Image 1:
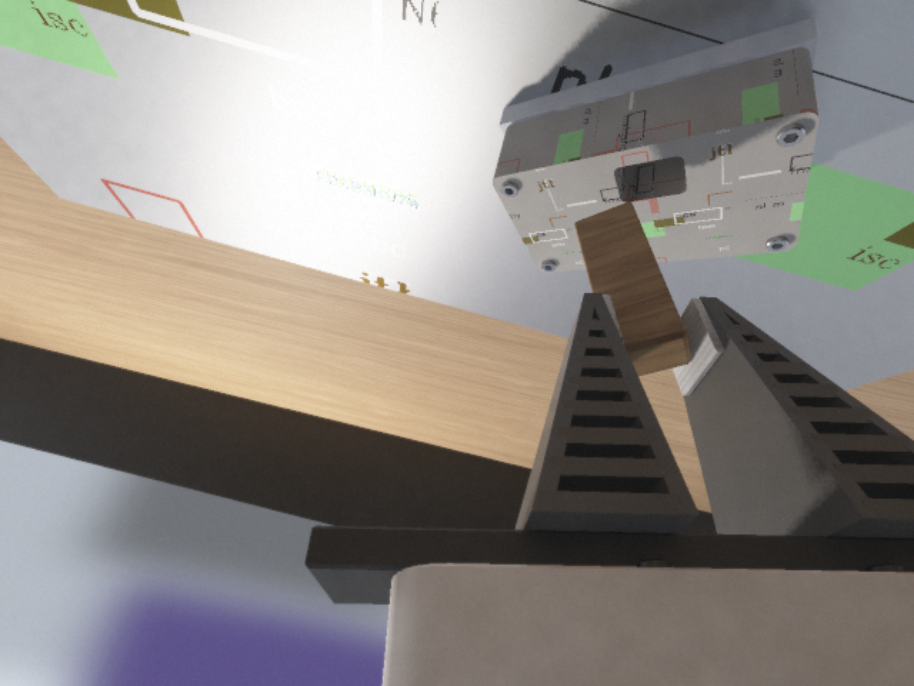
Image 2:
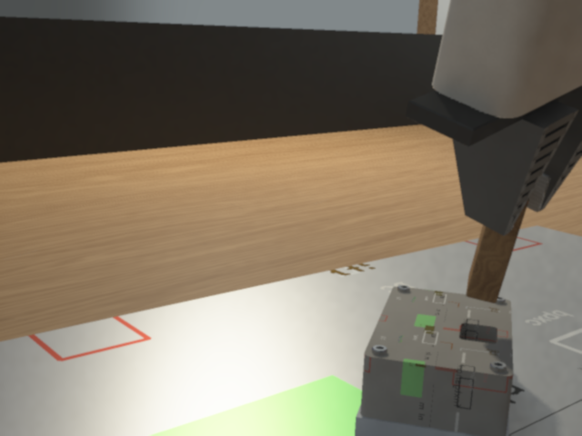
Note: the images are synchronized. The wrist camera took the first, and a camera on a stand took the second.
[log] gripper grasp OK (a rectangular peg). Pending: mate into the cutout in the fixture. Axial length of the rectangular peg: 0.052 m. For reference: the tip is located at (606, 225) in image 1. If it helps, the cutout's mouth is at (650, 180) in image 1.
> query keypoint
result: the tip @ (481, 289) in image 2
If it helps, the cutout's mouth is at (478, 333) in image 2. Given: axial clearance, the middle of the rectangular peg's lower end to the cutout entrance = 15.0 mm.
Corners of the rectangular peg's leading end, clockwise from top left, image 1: (577, 221), (627, 202), (634, 229), (586, 246)
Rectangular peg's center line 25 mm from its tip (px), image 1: (624, 281)
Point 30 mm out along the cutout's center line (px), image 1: (643, 261)
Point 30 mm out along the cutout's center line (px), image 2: (485, 263)
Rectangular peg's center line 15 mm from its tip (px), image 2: (490, 261)
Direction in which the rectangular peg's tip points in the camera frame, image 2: [-0.10, 0.83, 0.55]
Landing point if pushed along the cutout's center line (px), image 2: (478, 323)
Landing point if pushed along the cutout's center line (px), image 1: (610, 188)

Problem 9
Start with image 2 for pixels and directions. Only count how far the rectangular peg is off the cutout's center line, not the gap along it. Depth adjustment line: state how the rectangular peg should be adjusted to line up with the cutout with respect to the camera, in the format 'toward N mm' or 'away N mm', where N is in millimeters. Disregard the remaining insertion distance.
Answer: toward 11.8 mm

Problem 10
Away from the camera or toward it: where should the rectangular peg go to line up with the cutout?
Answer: Toward it

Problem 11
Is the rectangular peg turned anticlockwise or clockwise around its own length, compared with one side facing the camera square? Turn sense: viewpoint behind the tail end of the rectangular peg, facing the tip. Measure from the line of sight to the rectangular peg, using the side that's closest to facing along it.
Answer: Anticlockwise

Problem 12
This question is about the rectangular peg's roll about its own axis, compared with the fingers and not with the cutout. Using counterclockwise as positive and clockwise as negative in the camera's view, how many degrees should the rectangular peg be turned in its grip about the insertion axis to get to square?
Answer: -29°

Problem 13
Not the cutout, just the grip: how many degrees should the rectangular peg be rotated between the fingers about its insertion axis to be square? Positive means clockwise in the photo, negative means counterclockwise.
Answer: 29°

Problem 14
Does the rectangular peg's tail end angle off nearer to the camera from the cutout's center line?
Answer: Yes

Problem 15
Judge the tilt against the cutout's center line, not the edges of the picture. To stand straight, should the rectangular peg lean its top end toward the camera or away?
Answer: away

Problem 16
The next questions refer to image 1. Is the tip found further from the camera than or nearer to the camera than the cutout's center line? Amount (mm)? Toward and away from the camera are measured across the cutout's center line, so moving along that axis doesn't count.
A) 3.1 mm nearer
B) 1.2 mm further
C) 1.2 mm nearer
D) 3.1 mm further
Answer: D
